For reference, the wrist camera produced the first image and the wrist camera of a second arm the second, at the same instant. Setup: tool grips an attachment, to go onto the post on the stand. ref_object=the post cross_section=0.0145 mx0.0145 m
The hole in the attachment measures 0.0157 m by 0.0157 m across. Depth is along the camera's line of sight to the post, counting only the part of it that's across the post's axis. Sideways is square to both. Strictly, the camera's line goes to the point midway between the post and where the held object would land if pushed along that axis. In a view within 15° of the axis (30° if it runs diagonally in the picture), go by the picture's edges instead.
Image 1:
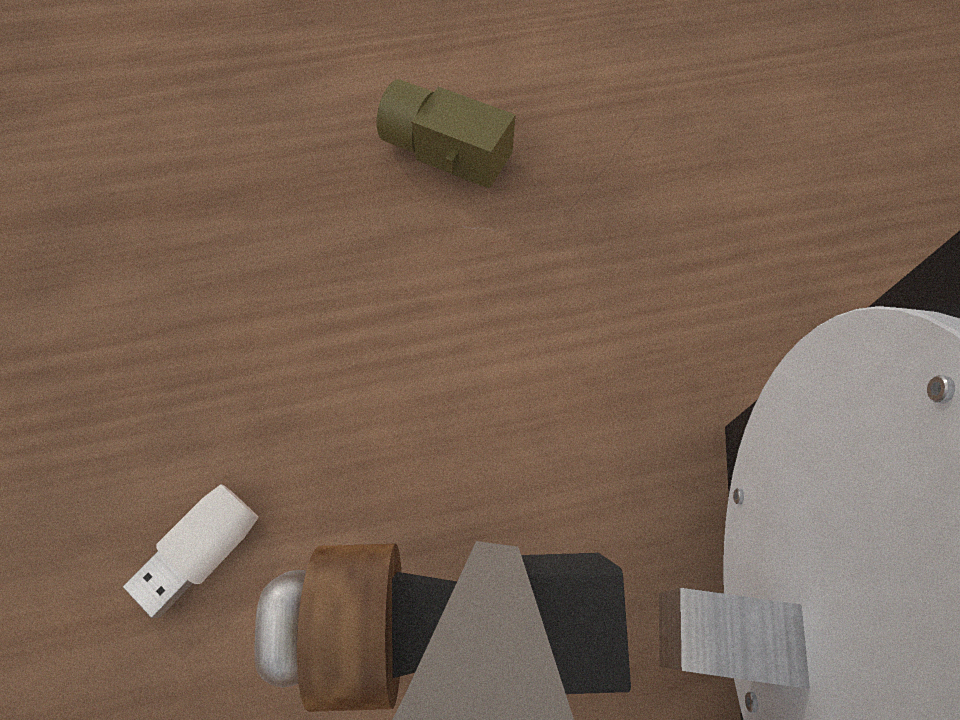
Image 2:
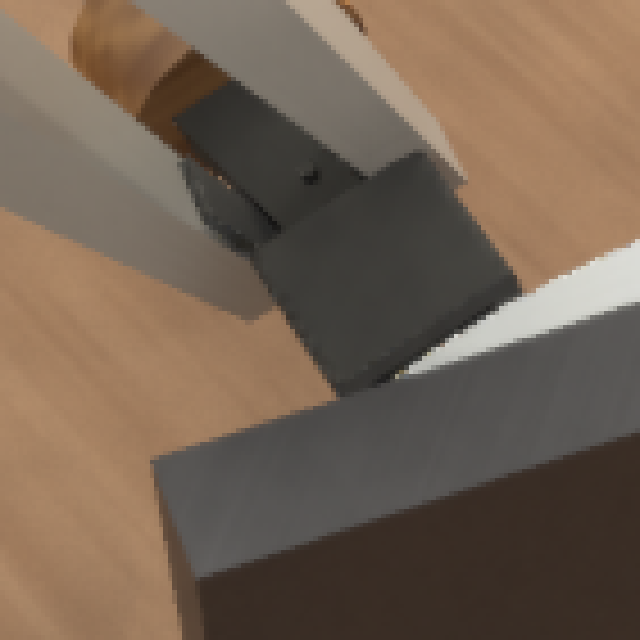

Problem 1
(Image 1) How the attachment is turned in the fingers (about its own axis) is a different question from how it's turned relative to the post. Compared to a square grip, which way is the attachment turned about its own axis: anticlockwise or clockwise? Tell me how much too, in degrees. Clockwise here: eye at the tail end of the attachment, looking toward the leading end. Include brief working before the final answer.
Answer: Across its leading end, its midline runs from (609, 559) to (617, 674)
Square in the fingers, that would run from (612, 562) to (614, 667)
So it's rolled about 14° anticlockwise
Answer: anticlockwise, 14°
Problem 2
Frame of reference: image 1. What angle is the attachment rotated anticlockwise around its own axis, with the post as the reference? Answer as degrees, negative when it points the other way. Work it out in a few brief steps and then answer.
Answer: Across its leading end, its midline runs from (609, 559) to (617, 674)
Matched to the post, that would run from (606, 558) to (620, 677)
So it's rolled about 15° clockwise
Answer: -15
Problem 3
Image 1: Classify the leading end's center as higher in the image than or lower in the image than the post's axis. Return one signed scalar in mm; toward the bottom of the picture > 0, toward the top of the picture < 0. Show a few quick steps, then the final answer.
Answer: Leading end at (613, 615), post at (669, 628)
Gap along the axis ≈ 10.7 mm
Pushed straight on, it lands at (665, 622)
Its miss has a component of 5.1 px toward the top of the picture
Scale that way ≈ 5.31 px/mm
Offset = 5.1 / 5.31 = 1.0 mm
Answer: -1.0
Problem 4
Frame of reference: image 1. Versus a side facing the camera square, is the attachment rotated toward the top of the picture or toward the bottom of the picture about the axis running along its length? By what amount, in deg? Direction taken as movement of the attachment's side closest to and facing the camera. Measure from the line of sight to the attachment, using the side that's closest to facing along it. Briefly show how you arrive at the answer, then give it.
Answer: Across its leading end, its midline runs from (609, 559) to (617, 674)
Square to the camera, that would run from (607, 558) to (620, 676)
So it's rolled about 14° toward the bottom of the picture
Answer: down, 14°
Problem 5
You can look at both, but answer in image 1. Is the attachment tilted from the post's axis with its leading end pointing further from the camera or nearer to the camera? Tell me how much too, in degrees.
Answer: 0°
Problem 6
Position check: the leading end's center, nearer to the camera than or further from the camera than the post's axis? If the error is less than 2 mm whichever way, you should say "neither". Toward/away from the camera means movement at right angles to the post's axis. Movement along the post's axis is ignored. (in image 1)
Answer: further
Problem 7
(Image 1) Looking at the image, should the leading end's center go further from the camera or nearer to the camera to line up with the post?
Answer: nearer
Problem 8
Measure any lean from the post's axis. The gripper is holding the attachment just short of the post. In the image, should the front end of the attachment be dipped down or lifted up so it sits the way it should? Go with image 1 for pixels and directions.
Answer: down
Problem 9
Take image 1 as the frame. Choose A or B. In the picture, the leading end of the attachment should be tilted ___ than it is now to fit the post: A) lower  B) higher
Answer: A
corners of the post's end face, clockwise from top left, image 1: (659, 592), (680, 587), (681, 670), (659, 667)
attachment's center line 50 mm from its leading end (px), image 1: (373, 623)
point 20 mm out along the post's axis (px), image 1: (570, 614)
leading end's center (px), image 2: (448, 373)
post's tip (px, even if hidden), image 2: (476, 442)
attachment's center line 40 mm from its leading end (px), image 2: (272, 124)
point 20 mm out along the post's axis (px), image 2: (407, 296)
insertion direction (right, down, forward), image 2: [0.36, 0.78, -0.51]
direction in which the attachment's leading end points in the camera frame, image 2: [0.50, 0.72, -0.48]
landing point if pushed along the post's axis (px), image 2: (485, 452)
